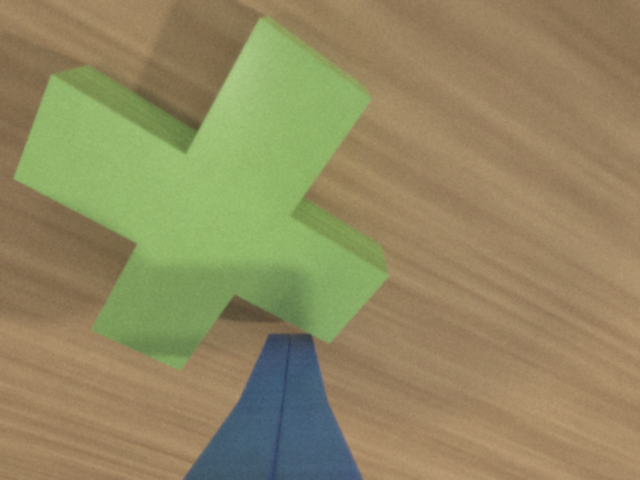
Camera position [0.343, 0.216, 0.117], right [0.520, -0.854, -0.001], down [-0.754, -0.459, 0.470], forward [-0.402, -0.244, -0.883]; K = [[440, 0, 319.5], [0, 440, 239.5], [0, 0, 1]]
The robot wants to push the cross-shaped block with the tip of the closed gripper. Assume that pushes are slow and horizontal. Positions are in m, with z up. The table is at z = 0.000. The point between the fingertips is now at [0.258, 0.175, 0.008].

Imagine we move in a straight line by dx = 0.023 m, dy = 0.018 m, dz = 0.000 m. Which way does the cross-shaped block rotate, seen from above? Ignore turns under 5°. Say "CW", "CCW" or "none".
CCW

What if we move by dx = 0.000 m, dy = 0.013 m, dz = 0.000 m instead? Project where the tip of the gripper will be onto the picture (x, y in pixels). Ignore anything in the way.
[255, 322]

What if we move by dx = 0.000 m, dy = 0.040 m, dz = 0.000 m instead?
[173, 284]

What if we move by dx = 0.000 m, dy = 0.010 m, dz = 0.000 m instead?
[263, 326]
